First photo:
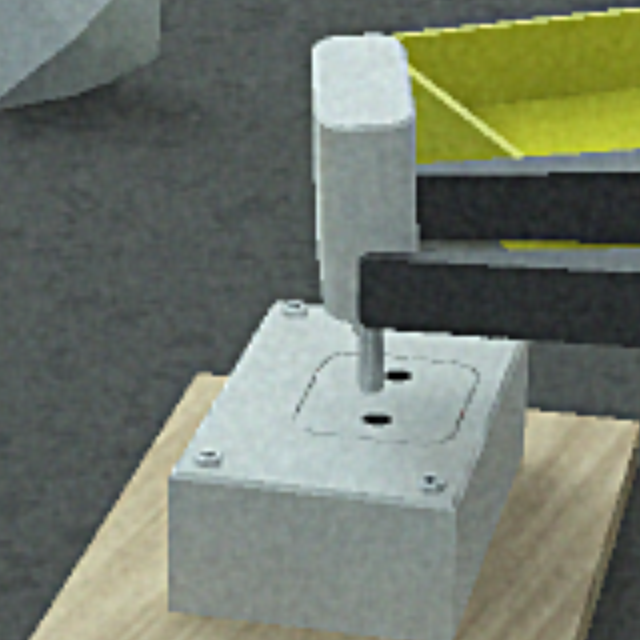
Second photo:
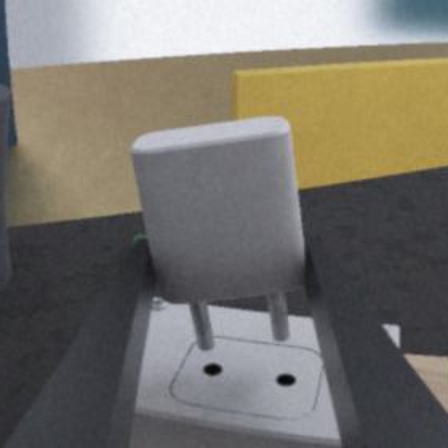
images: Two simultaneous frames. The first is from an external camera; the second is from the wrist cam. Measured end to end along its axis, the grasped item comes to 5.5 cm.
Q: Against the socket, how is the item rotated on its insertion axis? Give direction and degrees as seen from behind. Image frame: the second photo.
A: Anticlockwise 16°
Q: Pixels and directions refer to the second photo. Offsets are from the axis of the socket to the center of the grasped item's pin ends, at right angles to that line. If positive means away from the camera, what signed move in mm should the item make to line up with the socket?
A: -4 mm
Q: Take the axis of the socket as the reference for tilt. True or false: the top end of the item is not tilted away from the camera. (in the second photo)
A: False
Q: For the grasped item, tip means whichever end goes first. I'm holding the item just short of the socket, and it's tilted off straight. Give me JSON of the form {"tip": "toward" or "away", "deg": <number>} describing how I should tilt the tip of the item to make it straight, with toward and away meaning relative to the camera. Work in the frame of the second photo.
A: {"tip": "away", "deg": 3}
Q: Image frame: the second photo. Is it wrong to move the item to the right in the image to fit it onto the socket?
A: No
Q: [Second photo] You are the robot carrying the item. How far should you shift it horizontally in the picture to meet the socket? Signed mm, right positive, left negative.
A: +1 mm
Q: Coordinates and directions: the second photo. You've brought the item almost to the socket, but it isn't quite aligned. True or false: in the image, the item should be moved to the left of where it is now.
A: False
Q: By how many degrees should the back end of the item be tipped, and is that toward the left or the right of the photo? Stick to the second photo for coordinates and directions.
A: 7°, toward the right.
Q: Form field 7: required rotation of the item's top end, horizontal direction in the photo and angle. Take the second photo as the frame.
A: Right, 7°
